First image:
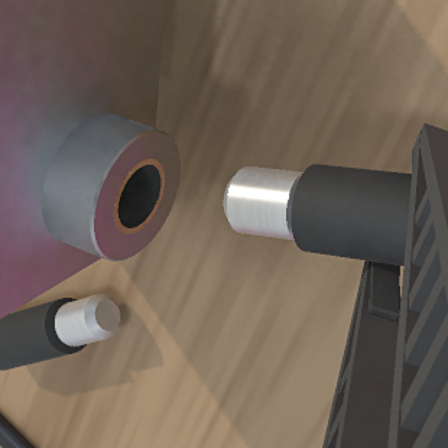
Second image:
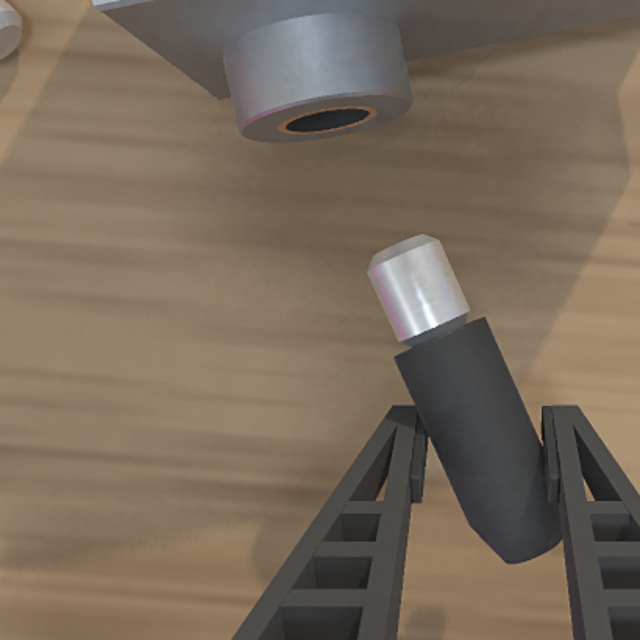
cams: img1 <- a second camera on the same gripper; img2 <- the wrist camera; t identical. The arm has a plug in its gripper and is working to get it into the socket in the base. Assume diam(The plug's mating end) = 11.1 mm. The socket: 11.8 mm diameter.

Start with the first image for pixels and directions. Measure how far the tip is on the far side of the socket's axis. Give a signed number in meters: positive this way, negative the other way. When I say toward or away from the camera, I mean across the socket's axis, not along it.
-0.003
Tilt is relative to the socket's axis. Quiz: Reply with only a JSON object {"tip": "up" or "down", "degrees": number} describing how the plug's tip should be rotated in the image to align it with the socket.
{"tip": "up", "degrees": 11}
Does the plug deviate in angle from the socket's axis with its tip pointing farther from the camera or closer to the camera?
farther
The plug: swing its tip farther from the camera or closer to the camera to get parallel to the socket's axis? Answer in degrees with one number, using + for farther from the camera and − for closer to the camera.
-6
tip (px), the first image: (236, 198)
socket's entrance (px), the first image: (140, 196)
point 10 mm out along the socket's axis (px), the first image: (188, 214)
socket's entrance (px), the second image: (327, 120)
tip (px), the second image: (398, 245)
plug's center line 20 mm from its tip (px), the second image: (456, 375)
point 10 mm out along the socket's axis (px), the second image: (342, 192)
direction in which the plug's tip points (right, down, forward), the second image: [-0.40, -0.91, -0.09]
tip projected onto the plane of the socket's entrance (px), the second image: (371, 112)
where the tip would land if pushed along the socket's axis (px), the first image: (143, 164)
